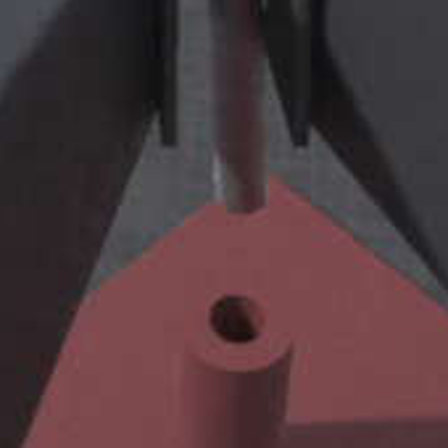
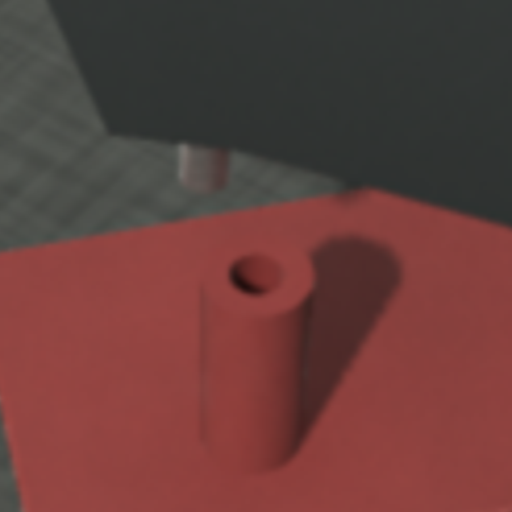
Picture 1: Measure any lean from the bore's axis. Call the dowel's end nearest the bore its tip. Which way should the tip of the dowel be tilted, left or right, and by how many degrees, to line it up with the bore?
Left, 4 degrees

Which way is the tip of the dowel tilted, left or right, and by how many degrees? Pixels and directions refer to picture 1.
Right, 4 degrees

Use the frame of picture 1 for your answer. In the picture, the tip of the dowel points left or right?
right

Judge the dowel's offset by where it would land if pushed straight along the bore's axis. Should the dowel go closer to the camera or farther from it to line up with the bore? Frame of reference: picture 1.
Closer

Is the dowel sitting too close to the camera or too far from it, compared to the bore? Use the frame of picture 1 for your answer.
Too far

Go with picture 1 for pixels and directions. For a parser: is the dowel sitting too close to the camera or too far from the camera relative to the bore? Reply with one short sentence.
It is too far from the camera.
